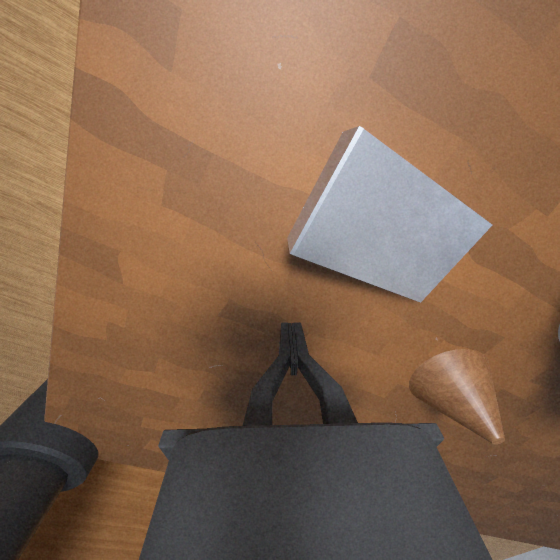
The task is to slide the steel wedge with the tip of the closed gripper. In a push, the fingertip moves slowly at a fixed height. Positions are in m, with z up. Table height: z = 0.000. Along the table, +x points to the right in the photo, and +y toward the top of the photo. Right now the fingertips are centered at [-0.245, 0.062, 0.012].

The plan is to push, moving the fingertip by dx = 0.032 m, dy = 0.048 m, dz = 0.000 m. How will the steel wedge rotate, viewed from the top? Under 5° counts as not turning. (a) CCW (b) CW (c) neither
c
